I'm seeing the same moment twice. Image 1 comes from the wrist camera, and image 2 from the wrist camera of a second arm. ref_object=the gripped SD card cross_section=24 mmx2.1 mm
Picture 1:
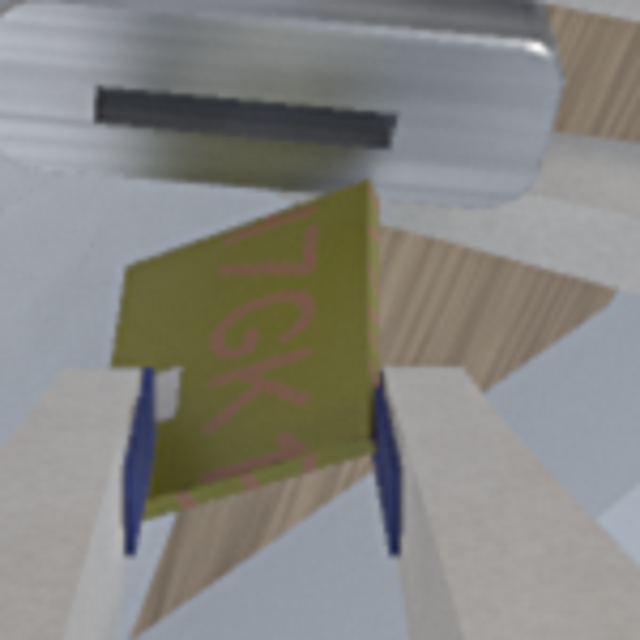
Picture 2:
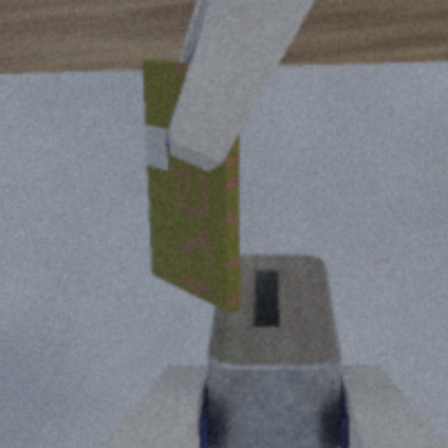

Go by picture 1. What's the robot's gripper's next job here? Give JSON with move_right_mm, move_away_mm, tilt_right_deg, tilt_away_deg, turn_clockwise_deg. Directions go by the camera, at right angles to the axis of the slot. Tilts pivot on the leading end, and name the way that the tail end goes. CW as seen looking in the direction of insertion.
{"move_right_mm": -0.2, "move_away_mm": -11.0, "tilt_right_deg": 4, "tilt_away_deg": 1, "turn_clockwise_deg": 33}
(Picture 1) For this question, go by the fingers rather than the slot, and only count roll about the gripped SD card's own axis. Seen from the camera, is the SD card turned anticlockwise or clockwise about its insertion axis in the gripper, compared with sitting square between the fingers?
Anticlockwise
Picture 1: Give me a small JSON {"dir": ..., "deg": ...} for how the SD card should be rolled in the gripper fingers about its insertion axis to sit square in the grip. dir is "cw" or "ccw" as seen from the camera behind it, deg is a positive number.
{"dir": "cw", "deg": 25.2}
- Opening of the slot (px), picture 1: [245, 118]
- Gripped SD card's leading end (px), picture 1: [249, 230]
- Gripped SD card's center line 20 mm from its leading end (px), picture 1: [237, 381]
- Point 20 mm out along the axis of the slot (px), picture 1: [248, 269]
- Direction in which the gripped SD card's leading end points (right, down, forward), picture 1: [0.06, -0.71, 0.70]
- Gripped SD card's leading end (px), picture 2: [193, 291]
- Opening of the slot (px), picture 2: [266, 296]
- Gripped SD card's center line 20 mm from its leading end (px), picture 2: [189, 153]
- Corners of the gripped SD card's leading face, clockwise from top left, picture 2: [151, 275], [163, 273], [240, 310], [227, 313]
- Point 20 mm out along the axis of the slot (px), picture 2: [266, 161]
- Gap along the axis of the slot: 1.2 mm
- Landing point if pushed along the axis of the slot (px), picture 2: [193, 299]
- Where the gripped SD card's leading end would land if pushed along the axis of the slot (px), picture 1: [249, 221]
